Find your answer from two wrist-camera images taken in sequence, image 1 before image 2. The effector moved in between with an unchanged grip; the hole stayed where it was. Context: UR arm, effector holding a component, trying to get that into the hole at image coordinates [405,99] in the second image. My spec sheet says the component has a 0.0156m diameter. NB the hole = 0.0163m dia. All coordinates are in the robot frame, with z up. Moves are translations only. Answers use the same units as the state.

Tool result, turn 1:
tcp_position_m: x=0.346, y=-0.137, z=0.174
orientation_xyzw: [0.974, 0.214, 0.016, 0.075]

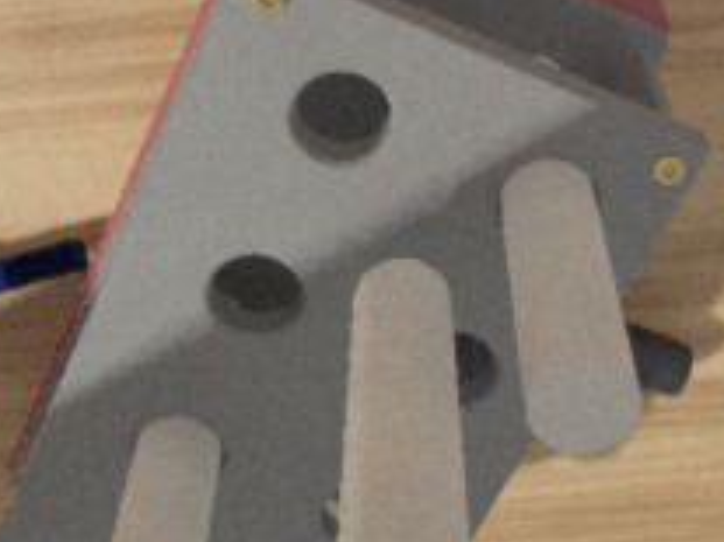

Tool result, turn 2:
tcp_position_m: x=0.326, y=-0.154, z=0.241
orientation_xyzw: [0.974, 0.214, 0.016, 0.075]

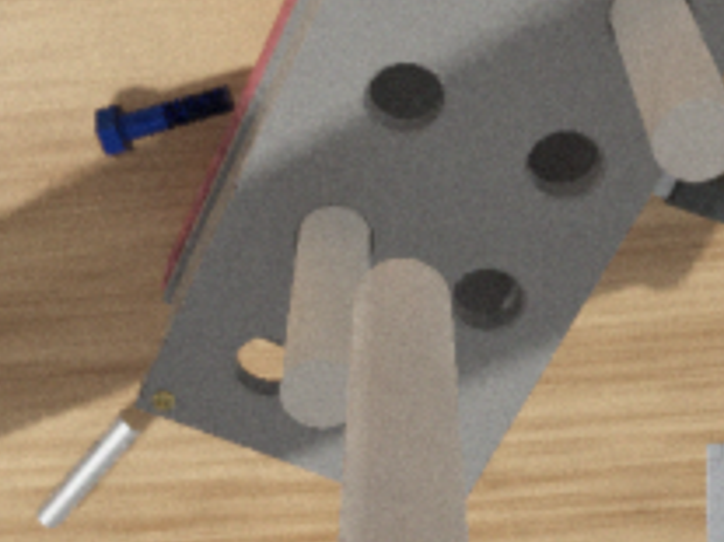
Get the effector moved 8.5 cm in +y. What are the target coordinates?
x=0.326, y=-0.069, z=0.241
